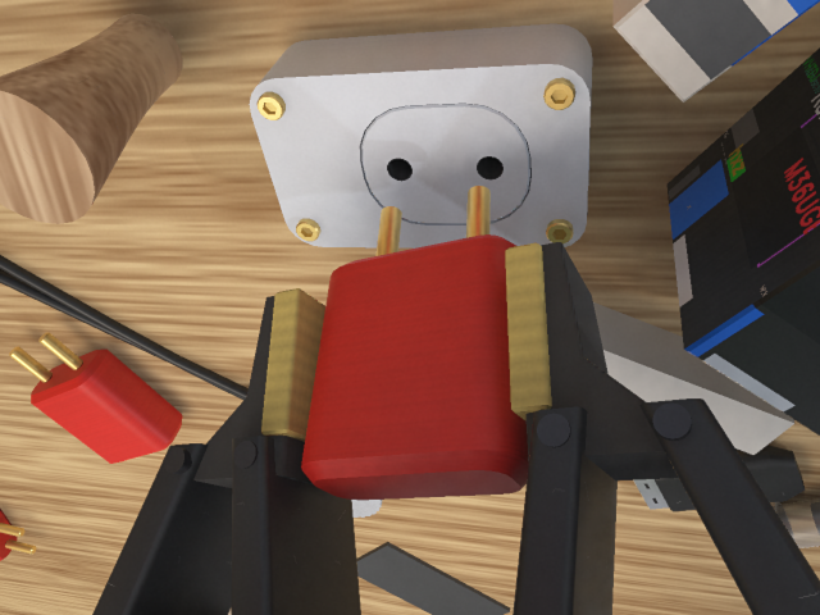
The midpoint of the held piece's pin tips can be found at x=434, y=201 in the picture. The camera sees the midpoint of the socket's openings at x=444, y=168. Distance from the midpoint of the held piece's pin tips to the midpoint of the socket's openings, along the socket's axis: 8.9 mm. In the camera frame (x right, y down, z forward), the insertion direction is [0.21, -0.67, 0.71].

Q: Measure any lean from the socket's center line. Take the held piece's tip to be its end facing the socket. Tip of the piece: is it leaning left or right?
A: Left.

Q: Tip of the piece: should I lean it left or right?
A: Right.

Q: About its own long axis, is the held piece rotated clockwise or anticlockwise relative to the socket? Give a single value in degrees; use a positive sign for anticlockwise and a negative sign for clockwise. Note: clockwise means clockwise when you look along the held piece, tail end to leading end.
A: 14

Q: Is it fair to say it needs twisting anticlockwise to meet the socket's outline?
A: No

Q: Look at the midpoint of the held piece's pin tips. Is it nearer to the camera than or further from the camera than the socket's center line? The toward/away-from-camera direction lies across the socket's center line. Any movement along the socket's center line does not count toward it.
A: Further

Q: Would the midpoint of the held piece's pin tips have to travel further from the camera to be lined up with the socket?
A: No

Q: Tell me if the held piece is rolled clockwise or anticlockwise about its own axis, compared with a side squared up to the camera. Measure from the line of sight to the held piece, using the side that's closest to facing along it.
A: Anticlockwise

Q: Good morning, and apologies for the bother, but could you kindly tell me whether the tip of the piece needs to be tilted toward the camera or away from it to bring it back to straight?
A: Away

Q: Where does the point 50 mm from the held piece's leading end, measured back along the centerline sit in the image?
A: x=417, y=443

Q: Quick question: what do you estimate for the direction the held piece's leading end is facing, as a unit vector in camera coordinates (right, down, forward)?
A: [0.07, -0.87, 0.49]

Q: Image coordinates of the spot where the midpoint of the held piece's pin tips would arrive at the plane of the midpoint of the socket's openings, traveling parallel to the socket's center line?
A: x=442, y=177

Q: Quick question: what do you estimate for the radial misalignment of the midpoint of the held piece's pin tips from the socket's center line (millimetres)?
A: 2 mm
